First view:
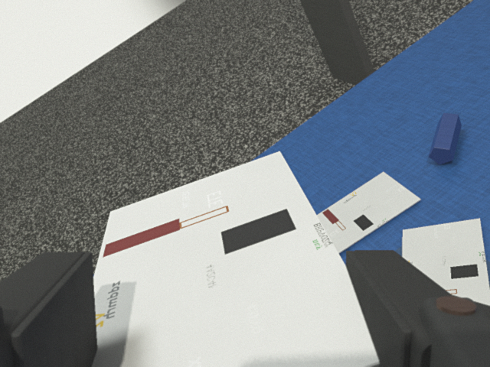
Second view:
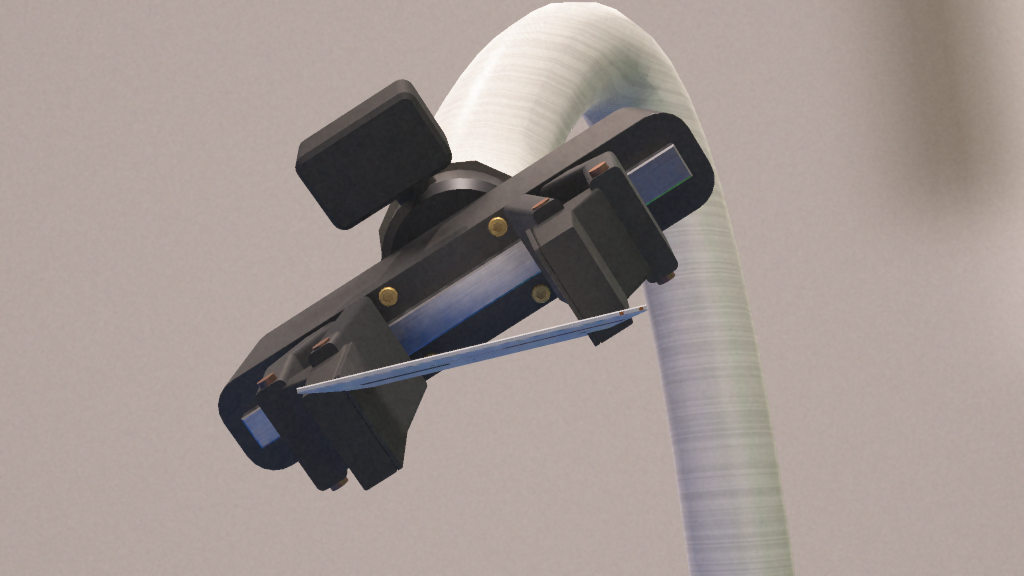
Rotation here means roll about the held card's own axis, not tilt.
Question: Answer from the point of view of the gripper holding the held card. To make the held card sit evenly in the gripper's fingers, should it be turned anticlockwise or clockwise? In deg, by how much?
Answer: 19° clockwise

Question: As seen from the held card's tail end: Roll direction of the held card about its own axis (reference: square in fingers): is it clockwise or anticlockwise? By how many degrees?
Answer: 19° anticlockwise

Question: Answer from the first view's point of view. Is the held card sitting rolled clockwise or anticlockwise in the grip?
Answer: anticlockwise

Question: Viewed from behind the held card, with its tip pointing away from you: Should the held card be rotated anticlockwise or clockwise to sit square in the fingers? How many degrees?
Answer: 19° clockwise
